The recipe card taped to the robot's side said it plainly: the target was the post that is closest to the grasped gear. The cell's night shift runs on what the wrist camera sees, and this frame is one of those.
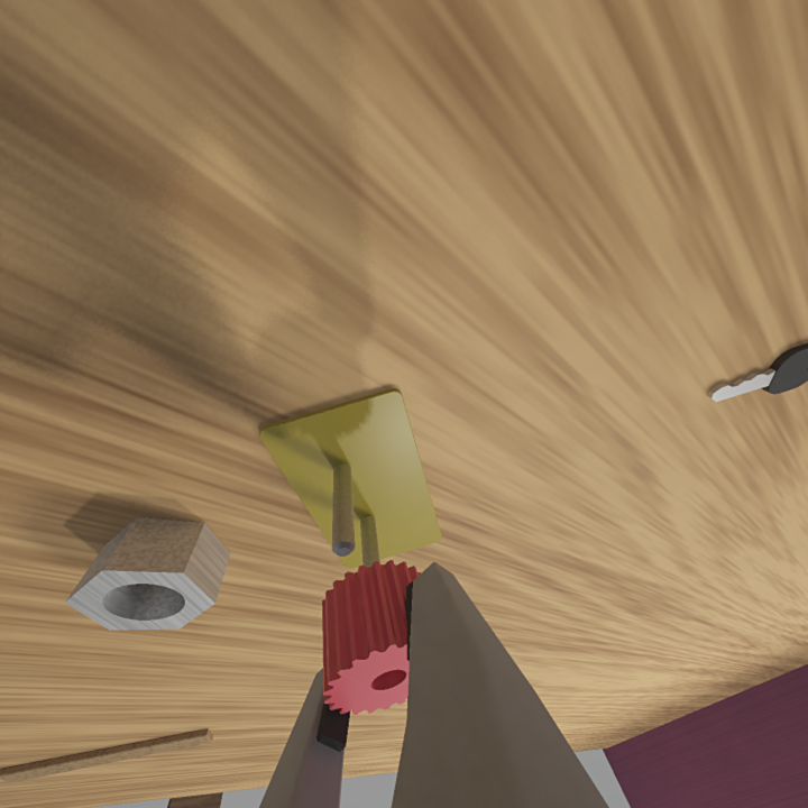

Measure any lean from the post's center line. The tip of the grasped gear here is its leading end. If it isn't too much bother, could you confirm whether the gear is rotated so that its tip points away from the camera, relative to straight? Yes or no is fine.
Yes

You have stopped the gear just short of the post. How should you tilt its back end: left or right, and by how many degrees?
Left, 4.0°

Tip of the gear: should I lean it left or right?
Right.

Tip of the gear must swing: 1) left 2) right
2

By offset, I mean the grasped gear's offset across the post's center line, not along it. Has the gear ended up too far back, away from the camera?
Yes

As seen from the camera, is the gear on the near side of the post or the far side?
far

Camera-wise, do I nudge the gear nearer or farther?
nearer

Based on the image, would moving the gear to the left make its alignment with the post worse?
No

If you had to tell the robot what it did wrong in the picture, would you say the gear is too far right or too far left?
I'd say it's too far right.
